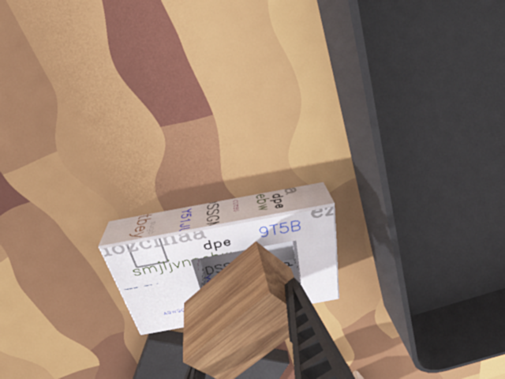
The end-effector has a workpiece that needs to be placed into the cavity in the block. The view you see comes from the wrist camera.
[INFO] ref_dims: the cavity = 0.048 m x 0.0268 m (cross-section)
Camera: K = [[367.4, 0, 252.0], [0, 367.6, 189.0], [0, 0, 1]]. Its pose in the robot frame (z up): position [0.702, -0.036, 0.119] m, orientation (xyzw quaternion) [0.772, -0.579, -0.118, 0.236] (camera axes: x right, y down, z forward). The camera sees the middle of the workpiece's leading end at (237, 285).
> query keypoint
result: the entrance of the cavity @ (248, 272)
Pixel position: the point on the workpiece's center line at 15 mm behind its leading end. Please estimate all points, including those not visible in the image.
(241, 311)
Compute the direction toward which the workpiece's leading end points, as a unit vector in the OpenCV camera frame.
[-0.15, -0.48, 0.87]
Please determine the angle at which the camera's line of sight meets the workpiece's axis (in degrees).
43.8
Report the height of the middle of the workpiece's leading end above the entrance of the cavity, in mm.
7.7
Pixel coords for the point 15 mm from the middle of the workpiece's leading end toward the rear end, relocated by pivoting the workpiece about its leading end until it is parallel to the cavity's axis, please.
(239, 312)
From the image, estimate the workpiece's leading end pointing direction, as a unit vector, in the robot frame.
[-0.04, 0.05, -1.00]
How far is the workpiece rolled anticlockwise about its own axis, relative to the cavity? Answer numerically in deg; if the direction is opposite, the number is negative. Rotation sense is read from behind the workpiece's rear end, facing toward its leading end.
34.1
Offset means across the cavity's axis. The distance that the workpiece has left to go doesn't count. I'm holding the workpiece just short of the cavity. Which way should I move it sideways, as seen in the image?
Right.
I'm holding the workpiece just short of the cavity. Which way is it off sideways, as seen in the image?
Left.
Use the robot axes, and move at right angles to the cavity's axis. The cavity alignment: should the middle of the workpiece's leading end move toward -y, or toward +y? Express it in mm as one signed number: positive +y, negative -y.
-5.1
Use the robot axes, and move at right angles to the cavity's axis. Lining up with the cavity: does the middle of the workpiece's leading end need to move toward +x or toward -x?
+x
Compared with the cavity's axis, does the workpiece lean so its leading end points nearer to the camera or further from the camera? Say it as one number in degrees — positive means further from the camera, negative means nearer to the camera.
1.0
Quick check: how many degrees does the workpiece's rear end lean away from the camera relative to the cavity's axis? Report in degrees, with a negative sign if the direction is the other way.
-1.0
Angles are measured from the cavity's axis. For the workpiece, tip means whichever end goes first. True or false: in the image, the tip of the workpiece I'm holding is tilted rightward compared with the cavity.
False
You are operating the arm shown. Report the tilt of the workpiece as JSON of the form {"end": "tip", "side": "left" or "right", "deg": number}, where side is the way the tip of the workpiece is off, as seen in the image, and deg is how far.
{"end": "tip", "side": "left", "deg": 3.7}
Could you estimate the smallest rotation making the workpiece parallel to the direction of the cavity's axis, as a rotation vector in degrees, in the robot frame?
[-3, -2, 0]
